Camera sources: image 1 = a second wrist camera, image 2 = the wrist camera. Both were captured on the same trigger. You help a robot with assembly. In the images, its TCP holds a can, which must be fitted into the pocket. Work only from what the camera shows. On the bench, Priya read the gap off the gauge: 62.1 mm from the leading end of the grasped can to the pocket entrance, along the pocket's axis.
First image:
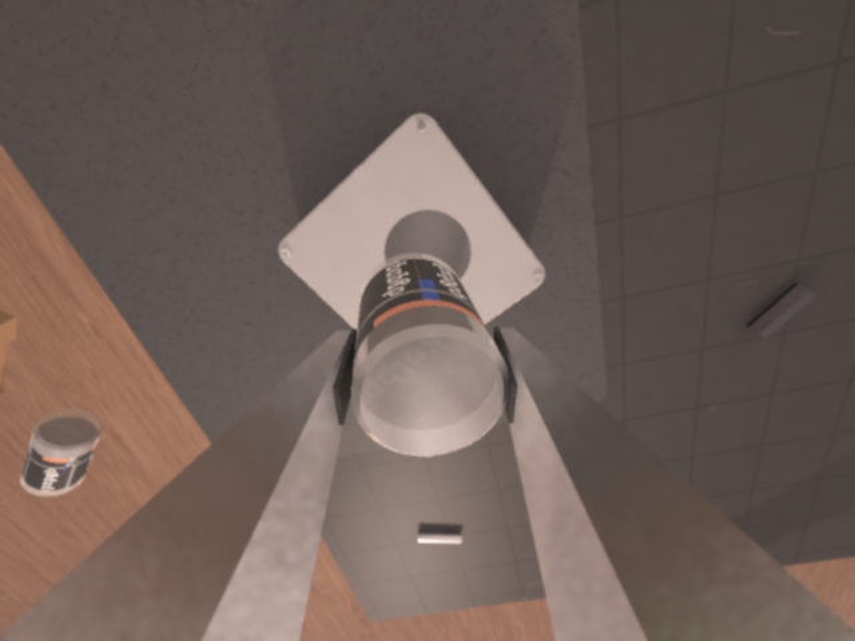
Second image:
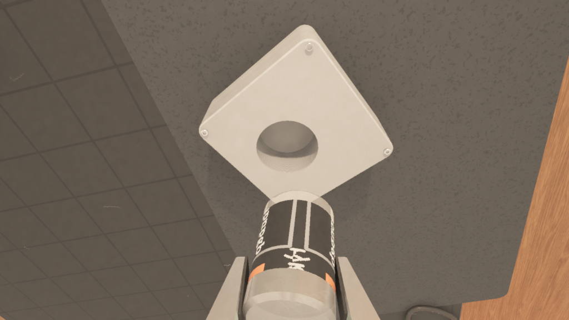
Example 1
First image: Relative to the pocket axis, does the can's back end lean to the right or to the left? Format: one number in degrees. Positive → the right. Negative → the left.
+6
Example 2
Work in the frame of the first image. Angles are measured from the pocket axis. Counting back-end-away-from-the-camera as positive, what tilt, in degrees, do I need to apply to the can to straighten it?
2 degrees
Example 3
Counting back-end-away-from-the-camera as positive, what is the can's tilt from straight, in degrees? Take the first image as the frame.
-2 degrees
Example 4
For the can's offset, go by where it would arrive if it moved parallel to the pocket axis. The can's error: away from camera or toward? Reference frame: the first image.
Toward the camera.
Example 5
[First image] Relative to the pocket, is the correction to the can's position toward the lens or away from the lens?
Away from the lens
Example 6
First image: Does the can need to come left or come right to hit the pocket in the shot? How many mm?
Right, 6 mm
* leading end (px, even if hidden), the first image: [412, 301]
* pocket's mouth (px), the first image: [427, 254]
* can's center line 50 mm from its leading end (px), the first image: [428, 380]
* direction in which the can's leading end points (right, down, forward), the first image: [-0.11, -0.44, 0.89]
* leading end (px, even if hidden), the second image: [298, 213]
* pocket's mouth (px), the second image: [287, 148]
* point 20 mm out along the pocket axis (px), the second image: [287, 164]
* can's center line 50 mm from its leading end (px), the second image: [289, 302]
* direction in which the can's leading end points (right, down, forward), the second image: [0.11, -0.58, 0.81]
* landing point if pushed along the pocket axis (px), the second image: [295, 151]
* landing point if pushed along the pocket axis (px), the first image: [416, 249]
